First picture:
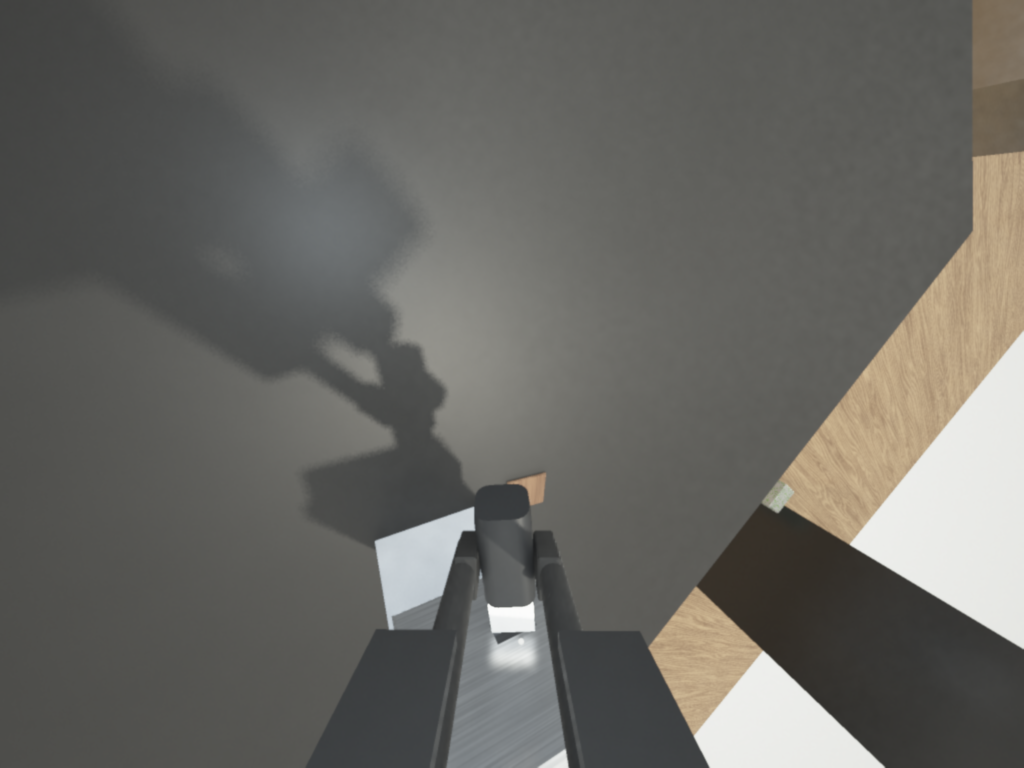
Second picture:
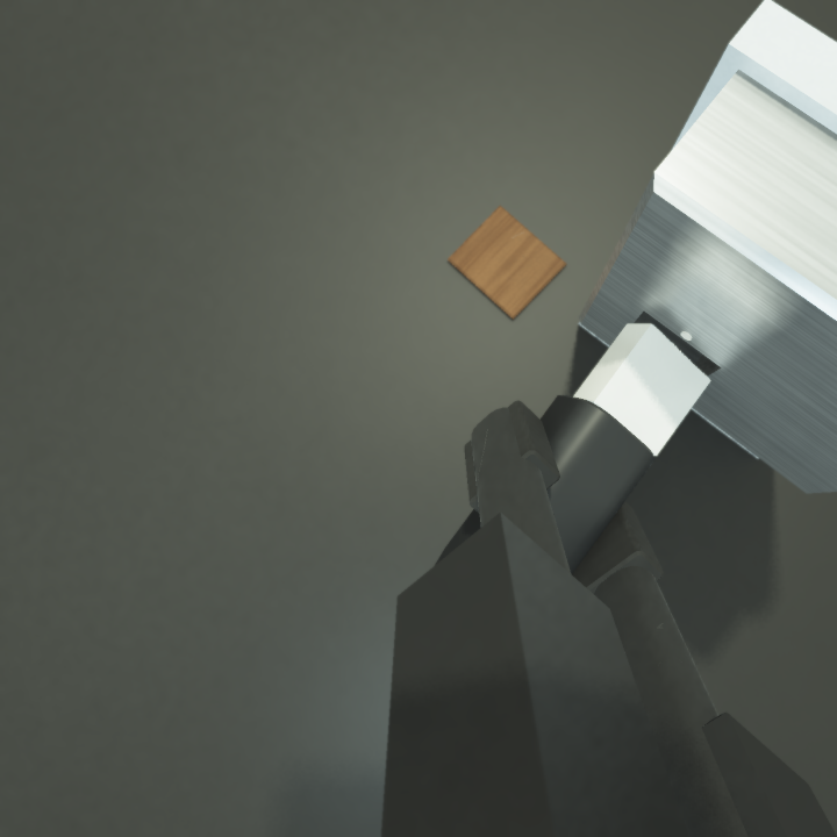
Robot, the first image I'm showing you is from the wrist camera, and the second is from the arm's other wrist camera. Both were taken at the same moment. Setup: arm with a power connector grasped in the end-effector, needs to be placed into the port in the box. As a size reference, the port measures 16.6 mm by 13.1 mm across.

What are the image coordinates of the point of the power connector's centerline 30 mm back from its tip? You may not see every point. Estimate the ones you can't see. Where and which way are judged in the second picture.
(565, 480)
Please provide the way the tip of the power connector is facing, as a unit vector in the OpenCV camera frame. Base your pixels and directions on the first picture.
[0.08, 0.90, 0.43]
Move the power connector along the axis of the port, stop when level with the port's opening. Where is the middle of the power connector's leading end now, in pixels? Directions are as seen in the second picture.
(666, 343)
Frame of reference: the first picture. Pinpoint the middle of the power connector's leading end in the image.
(513, 615)
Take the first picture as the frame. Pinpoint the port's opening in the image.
(510, 619)
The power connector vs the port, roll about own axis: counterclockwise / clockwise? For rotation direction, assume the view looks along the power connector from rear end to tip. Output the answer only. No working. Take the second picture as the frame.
clockwise
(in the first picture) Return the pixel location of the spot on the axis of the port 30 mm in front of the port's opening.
(508, 566)
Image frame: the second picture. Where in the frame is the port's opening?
(671, 347)
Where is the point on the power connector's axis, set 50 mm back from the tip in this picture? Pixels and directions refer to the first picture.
(503, 522)
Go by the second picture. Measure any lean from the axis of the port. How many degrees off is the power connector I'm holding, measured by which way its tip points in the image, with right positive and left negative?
-2°
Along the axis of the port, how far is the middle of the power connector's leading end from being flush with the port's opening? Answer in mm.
1.6 mm
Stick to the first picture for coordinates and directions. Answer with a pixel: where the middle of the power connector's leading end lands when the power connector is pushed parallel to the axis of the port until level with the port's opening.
(513, 617)
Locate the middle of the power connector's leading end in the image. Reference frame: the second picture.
(661, 350)
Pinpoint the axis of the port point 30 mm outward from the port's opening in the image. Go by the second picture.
(571, 473)
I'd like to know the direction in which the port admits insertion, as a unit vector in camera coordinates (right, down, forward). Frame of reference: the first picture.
[0.04, 0.91, 0.41]
